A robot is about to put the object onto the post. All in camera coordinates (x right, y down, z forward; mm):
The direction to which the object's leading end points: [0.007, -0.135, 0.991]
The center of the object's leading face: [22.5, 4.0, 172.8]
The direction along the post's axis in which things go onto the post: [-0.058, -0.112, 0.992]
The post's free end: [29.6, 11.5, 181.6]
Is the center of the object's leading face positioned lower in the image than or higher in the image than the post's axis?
higher

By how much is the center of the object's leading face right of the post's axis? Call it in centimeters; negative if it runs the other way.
-0.76

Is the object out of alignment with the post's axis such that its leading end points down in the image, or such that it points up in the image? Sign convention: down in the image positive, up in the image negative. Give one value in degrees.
-1

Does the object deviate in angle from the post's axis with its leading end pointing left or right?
right
